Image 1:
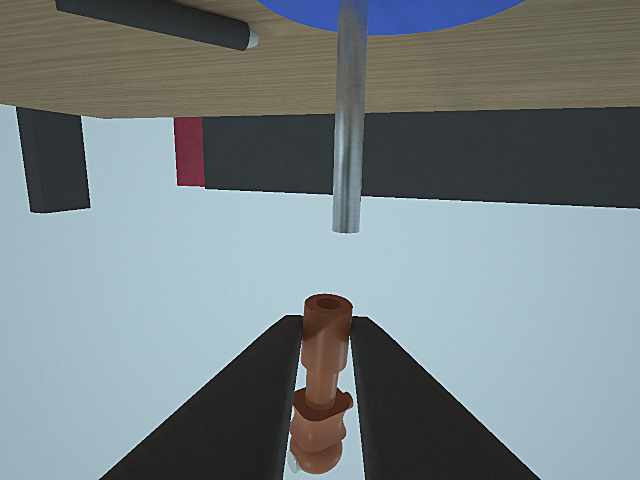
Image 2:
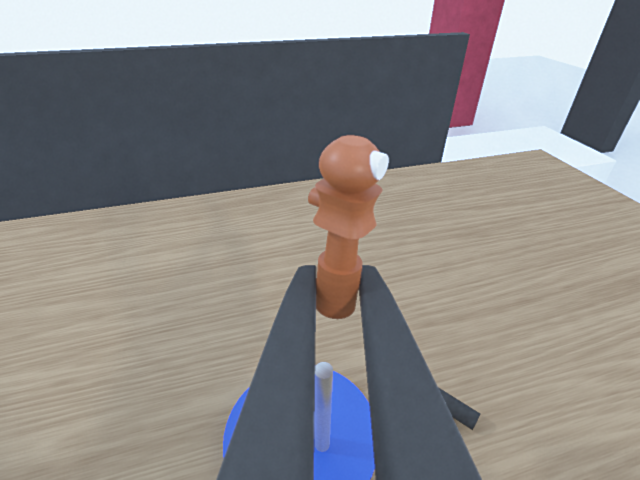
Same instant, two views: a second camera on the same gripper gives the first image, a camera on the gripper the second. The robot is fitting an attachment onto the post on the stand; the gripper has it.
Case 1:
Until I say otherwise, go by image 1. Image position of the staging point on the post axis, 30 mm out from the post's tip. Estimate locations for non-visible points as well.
(342, 328)

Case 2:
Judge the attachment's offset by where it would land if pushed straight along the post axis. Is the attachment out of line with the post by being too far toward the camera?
No

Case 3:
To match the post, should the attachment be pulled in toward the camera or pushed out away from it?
Pulled in

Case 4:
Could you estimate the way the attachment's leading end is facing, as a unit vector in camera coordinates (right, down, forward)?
[0.07, -0.96, -0.27]

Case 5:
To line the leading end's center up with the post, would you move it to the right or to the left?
Right

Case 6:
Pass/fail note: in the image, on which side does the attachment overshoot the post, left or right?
Left

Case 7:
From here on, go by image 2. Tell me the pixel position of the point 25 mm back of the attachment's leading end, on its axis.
(341, 253)

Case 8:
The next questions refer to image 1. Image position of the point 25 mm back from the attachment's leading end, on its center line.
(322, 368)

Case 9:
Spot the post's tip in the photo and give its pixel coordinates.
(345, 230)

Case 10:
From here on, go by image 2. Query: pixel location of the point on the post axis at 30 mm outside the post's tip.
(324, 322)

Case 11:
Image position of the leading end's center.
(335, 304)

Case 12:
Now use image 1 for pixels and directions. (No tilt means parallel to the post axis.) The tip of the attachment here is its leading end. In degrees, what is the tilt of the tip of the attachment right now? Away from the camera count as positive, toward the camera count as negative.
-4°

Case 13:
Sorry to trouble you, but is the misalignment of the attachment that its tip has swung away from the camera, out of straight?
No

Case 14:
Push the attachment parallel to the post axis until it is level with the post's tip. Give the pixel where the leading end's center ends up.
(330, 224)

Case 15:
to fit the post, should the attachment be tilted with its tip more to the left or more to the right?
left

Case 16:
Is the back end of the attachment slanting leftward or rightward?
It slants leftward.

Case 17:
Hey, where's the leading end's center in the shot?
(328, 303)

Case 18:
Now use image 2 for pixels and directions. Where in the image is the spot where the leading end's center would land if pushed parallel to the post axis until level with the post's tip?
(333, 346)

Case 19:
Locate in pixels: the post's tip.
(323, 370)

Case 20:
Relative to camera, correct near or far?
Near

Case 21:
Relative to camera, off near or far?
Far
